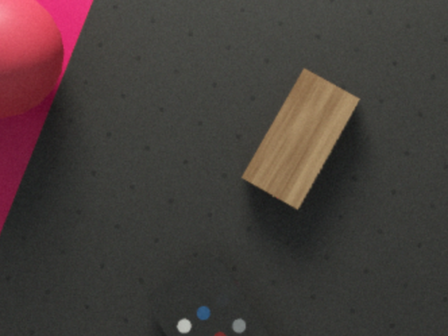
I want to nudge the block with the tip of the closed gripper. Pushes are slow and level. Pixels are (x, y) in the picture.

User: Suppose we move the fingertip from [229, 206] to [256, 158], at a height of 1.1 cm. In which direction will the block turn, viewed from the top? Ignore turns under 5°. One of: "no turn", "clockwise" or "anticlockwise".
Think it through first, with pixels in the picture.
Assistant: In the picture, it goes mostly up.
The center of mass is at [301, 139].
The push's line passes left of the center of mass.
Pushing up, left of the center of mass, turns it clockwise.
Answer: clockwise
